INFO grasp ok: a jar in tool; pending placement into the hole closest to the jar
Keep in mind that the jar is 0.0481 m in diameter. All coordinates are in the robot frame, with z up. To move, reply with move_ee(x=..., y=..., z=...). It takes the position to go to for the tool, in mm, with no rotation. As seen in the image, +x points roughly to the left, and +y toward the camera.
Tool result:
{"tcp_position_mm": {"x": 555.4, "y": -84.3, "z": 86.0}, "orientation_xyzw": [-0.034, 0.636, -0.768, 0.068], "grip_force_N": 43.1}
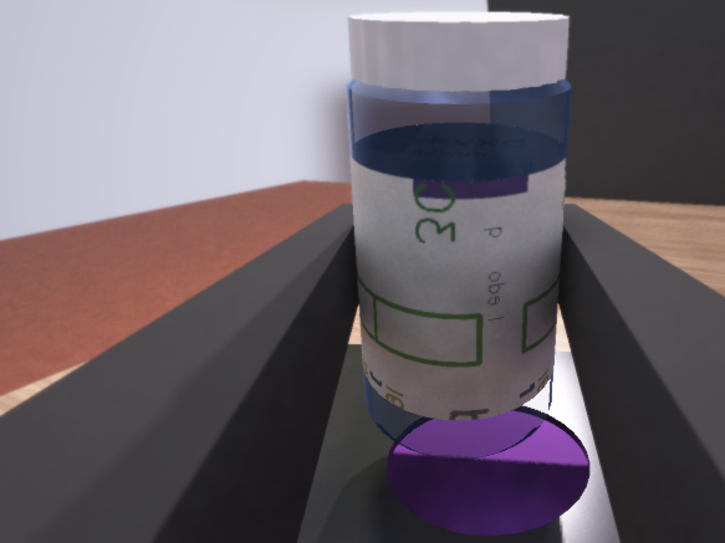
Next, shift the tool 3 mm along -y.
move_ee(x=555.4, y=-87.3, z=86.0)

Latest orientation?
[-0.034, 0.636, -0.768, 0.068]
